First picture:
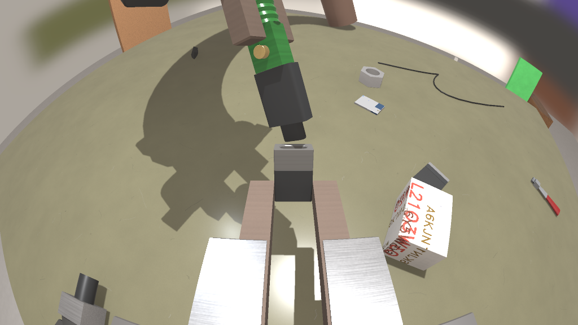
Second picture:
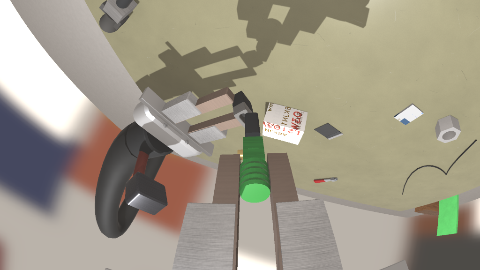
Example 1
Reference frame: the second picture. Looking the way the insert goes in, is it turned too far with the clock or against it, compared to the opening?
With it
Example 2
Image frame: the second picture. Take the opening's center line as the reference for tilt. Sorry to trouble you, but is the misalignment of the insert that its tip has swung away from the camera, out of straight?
Yes
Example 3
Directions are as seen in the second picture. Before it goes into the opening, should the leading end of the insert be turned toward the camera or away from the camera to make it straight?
toward
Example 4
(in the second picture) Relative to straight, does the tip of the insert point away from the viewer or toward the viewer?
away
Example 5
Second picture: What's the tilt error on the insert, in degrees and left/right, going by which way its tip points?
5° right
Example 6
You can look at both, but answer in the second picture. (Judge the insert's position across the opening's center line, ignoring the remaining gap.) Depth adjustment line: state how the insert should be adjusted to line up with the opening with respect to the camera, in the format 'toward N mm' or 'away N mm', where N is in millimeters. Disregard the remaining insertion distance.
away 0.8 mm
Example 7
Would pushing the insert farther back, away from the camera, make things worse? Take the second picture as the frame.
No
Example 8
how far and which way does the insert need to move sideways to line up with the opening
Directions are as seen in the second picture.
5.0 mm left
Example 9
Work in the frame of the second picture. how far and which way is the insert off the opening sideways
5.0 mm right
